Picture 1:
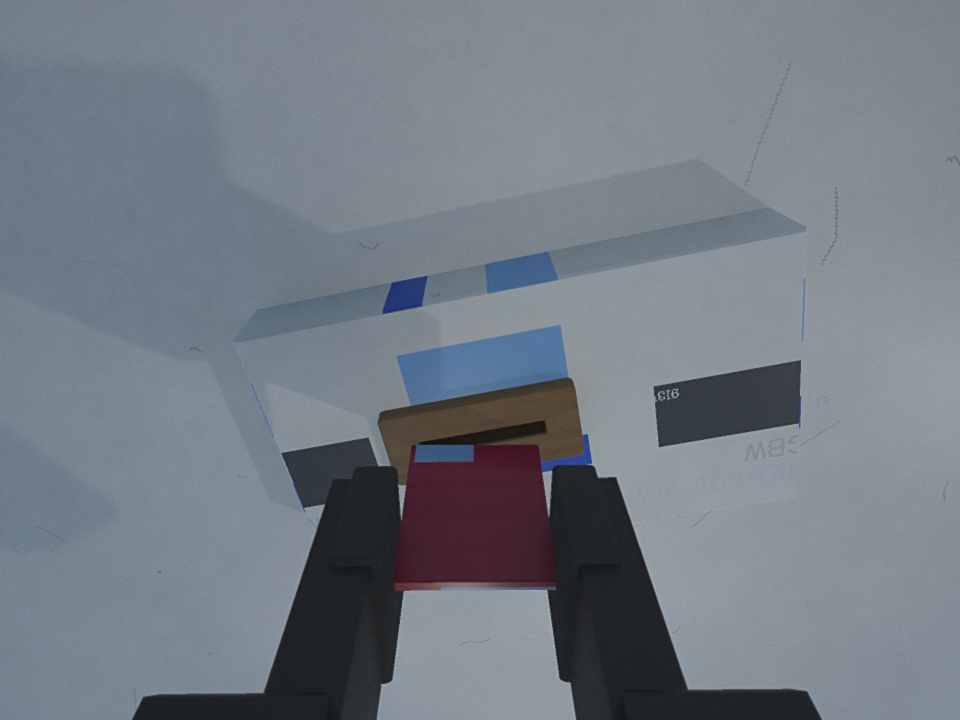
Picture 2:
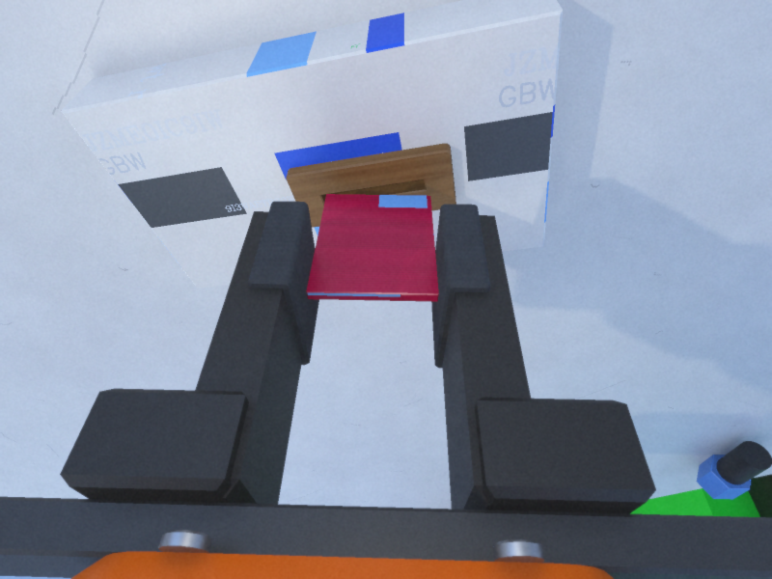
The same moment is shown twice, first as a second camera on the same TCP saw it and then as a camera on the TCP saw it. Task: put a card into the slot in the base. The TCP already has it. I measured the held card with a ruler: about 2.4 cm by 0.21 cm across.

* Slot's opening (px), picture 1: (482, 438)
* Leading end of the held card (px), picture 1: (474, 448)
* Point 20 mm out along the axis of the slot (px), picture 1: (484, 505)
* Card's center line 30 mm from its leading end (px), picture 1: (475, 575)
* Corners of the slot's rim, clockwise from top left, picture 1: (418, 443), (544, 421), (546, 433), (422, 454)
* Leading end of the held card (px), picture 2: (378, 198)
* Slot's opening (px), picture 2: (372, 192)
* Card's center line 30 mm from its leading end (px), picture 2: (372, 289)
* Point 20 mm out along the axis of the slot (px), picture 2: (368, 252)
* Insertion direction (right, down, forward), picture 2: [0.03, -0.75, 0.66]
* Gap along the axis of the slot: 2.7 mm
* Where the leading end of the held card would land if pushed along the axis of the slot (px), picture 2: (379, 191)
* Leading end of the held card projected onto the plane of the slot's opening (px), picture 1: (474, 440)
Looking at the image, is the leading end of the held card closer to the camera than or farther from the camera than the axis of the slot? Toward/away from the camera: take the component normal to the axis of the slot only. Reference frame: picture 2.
Closer
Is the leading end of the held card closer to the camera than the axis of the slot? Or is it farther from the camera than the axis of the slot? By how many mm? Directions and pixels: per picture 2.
Closer, 0.7 mm
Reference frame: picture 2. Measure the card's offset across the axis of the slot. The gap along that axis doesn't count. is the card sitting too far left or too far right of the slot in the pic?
too far right
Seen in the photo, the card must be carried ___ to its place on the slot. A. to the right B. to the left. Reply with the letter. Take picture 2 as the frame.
B
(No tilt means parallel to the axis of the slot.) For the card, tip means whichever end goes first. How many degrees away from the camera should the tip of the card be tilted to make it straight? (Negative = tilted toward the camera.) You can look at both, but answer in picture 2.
-4°
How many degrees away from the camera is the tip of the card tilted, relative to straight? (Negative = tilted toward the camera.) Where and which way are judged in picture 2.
4°
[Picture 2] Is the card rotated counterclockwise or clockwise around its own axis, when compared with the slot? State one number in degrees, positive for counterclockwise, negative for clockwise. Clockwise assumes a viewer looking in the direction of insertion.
-11
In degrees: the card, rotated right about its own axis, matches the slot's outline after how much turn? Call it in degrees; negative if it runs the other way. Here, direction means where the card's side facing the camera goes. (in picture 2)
-11
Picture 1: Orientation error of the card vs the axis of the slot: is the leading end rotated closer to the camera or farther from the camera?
Closer
